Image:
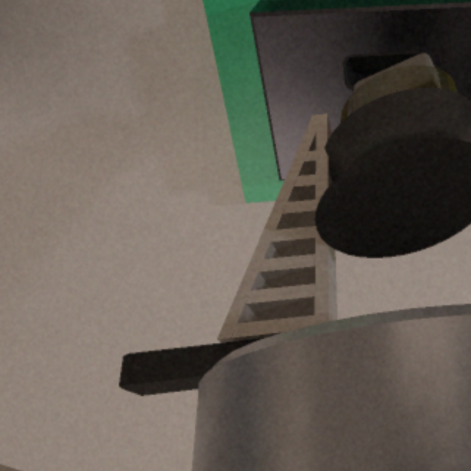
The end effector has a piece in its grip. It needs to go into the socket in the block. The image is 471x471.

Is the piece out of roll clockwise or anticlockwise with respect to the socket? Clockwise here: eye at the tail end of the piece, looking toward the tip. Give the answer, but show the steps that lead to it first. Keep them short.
Across its tip, its midline runs from (361, 95) to (431, 63)
Matched to the socket, that would run from (356, 82) to (434, 77)
So it's rolled about 22° anticlockwise
Answer: Anticlockwise
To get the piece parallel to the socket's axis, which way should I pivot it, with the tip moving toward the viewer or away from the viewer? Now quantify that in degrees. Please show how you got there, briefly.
Tip at (396, 79)
50 mm back along its center line: (406, 185)
If it were straight, that would be at (401, 166)
The difference has a component of 19.9 px away from the viewer
At about 4.55 px/mm, that's 19.9 / 4.55 = 4.4 mm
Its tail end leans asin(4.4 / 50) = 5° that way, so its tip points toward the viewer
Answer: 5° away
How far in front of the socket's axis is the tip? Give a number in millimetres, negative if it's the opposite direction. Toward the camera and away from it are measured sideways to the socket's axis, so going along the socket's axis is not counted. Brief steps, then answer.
Tip at (396, 79), socket at (387, 71)
Gap along the axis ≈ 13.0 mm
Pushed straight in, it lands at (395, 64)
Its miss has a component of 6.8 px toward the viewer
Scale that way ≈ 3.37 px/mm
Offset = 6.8 / 3.37 = 2.0 mm
Answer: +2.0
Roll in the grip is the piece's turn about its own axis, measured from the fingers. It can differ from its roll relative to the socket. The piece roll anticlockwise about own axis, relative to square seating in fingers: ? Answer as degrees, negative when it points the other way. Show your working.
Across its tip, its midline runs from (361, 95) to (431, 63)
Square in the fingers, that would run from (356, 82) to (434, 76)
So it's rolled about 22° anticlockwise
Answer: +22
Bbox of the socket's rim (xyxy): [345, 53, 427, 88]
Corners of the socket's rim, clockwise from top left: (345, 58), (425, 53), (427, 83), (348, 88)
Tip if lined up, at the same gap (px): (387, 86)
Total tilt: 5°
